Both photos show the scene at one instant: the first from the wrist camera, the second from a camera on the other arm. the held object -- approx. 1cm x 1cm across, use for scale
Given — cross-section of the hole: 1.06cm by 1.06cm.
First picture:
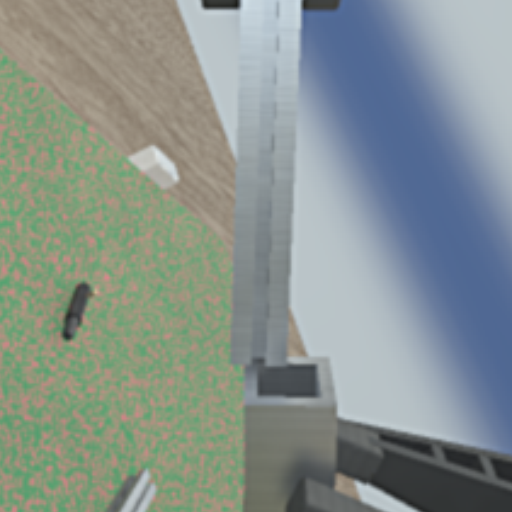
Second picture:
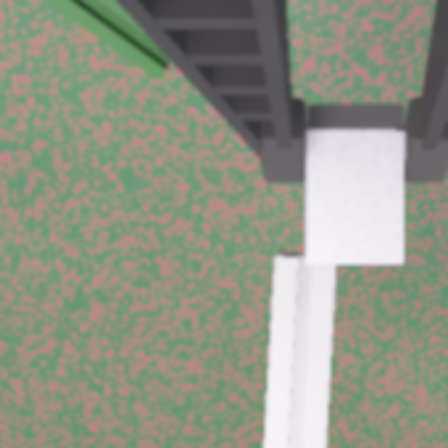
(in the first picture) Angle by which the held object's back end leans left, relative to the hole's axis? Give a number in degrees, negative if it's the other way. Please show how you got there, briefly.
Tip at (258, 352)
50 mm back along its center line: (267, 79)
If it were straight, that would be at (260, 82)
The difference has a component of 7.3 px right
At about 5.81 px/mm, that's 7.3 / 5.81 = 1.3 mm
Its back end leans asin(1.3 / 50) = 1° that way, so its tip points left
So: -1
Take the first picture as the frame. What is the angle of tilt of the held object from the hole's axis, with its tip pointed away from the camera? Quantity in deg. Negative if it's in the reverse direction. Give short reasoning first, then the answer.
Tip at (258, 352)
50 mm back along its center line: (267, 79)
If it were straight, that would be at (260, 82)
The difference has a component of 3.6 px away from the camera
At about 1.33 px/mm, that's 3.6 / 1.33 = 2.7 mm
Its back end leans asin(2.7 / 50) = 3° that way, so its tip points toward the camera
So: -3
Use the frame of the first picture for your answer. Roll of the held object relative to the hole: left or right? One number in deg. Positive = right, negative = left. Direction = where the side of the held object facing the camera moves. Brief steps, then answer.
Across its tip, its midline runs from (230, 351) to (285, 353)
Matched to the hole, that would run from (230, 351) to (285, 353)
So it's rolled about 0°
So: 0
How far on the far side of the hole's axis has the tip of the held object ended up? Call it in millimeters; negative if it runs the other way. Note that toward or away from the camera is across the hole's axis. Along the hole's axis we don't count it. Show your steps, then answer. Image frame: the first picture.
The first picture: tip at (258, 352), hole at (288, 379)
The second picture: tip at (306, 255), hole at (353, 256)
Let g be the gap along the axis, d the offset away from the first picture's camera, and s the offset to the right in the first picture
s ≈ -5.4 mm
In the first picture it looks 4.4 mm out along the axis: 0.86 g + 0.51 d + 0.01 s = 4.4
In the second picture it looks -8.1 mm across the axis (right is positive): -1.0 d + 0.06 s = -8.1
Solving: g = 0.6 mm, d = 7.8 mm
So: 7.8
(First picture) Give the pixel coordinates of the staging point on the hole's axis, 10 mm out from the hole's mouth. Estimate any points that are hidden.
(289, 325)
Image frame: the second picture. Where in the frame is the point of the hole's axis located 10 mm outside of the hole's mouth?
(353, 316)
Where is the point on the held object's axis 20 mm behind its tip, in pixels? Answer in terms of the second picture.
(299, 370)
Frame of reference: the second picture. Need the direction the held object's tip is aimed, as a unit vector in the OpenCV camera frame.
[0.06, -1.00, -0.04]
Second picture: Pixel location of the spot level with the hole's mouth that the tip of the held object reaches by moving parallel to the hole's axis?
(306, 252)
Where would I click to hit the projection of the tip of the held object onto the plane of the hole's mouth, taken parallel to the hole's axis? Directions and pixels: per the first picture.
(258, 355)
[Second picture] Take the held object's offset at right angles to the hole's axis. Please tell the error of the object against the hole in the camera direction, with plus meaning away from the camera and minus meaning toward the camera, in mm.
+5.2 mm
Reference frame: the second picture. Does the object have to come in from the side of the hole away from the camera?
Yes
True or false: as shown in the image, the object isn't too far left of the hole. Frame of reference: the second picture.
False
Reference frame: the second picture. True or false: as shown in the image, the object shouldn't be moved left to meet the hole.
True
